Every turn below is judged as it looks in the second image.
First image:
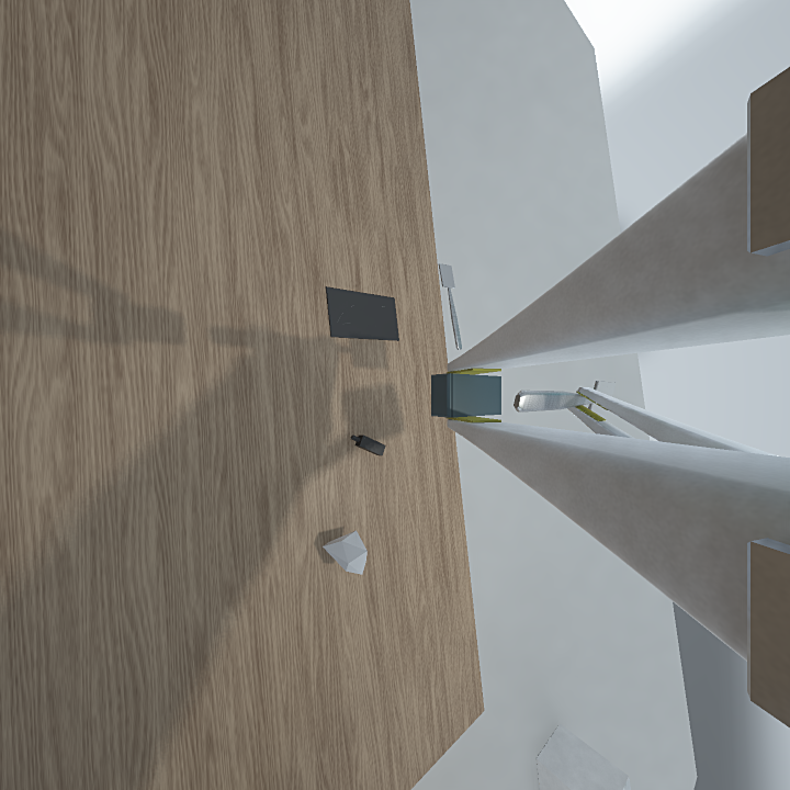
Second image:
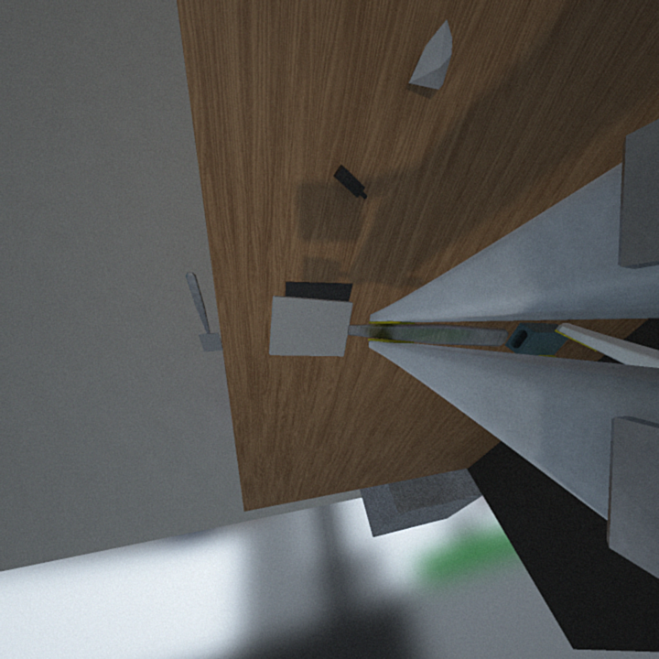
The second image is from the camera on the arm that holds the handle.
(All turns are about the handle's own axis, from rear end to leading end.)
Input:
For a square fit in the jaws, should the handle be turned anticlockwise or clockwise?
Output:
Anticlockwise
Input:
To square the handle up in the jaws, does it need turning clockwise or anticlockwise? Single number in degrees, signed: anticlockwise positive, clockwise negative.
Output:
20
